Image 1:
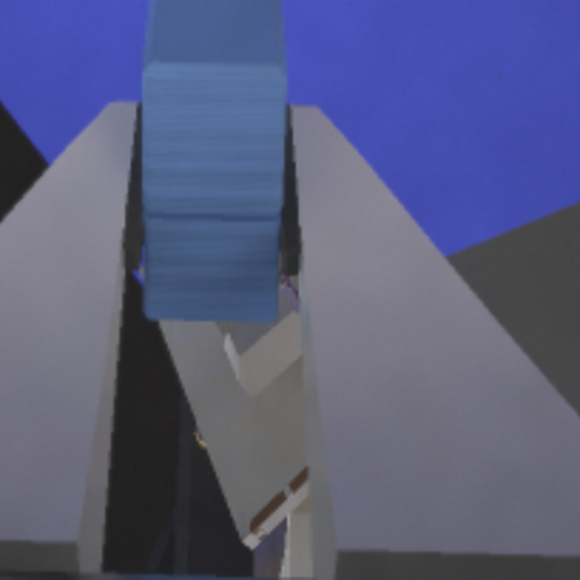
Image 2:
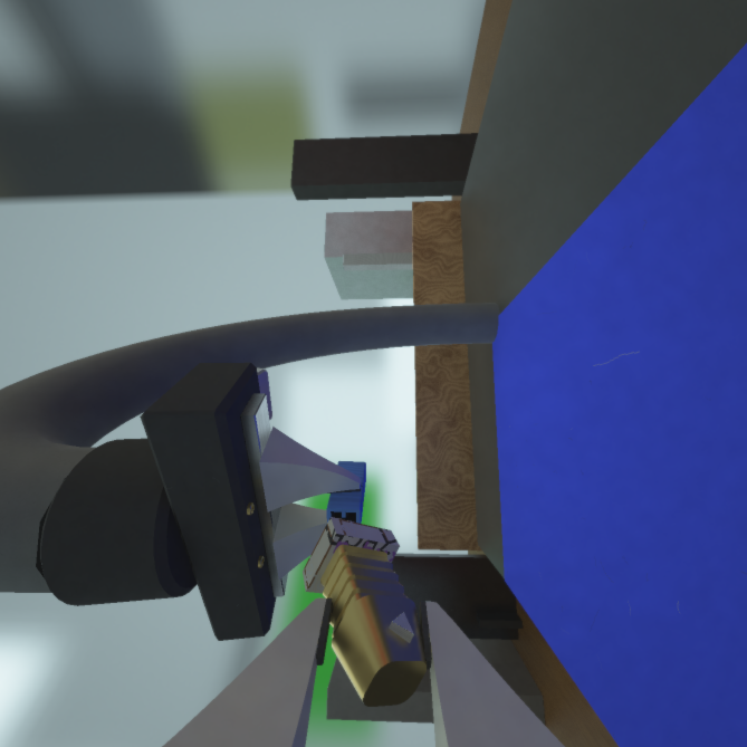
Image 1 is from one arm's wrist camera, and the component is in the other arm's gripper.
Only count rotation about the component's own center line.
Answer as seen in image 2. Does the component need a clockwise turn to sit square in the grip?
no
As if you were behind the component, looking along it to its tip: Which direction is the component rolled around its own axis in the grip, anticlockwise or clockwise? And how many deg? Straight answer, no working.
clockwise, 27°
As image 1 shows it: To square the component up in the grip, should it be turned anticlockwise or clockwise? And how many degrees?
clockwise, 27°
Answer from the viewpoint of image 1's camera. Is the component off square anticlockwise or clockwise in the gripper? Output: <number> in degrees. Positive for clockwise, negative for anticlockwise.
-27
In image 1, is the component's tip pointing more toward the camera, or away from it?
toward
